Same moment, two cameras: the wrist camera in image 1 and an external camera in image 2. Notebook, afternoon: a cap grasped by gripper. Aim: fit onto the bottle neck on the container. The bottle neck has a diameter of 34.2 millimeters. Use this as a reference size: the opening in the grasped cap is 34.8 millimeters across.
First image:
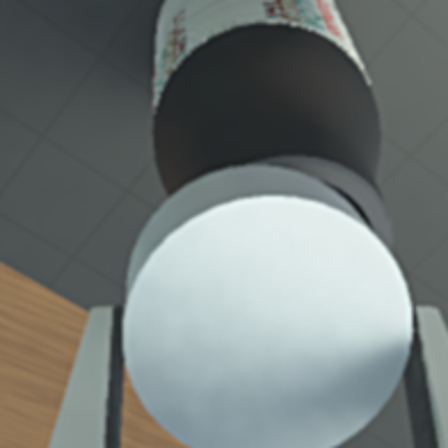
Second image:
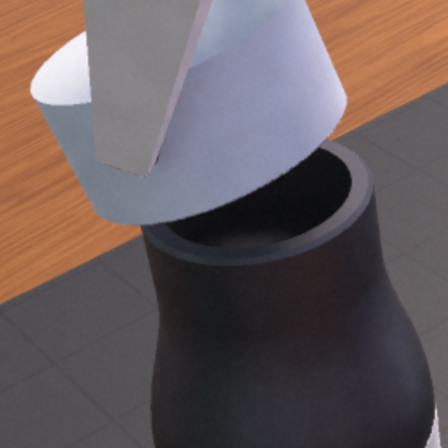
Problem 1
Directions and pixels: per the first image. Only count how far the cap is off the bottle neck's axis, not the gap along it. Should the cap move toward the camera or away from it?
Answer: away

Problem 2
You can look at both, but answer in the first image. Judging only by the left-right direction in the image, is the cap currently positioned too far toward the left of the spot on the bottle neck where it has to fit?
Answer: Yes

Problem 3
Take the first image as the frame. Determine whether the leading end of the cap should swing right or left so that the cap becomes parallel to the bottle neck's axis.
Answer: Right

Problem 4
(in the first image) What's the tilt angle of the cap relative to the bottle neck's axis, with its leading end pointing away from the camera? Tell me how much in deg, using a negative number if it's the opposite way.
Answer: 15

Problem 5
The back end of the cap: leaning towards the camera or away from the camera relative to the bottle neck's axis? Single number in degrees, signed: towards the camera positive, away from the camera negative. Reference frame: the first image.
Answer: 15
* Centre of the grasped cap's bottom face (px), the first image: (253, 289)
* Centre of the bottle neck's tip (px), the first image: (287, 253)
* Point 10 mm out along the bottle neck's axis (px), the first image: (293, 290)
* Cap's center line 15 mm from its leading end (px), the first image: (265, 327)
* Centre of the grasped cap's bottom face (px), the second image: (220, 147)
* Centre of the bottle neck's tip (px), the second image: (256, 191)
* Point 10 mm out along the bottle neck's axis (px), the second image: (246, 133)
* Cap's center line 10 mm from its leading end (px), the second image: (190, 85)
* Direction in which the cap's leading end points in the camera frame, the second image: [0.32, 0.85, 0.42]
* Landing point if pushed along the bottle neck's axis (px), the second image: (233, 215)
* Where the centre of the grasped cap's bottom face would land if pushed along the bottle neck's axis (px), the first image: (248, 247)
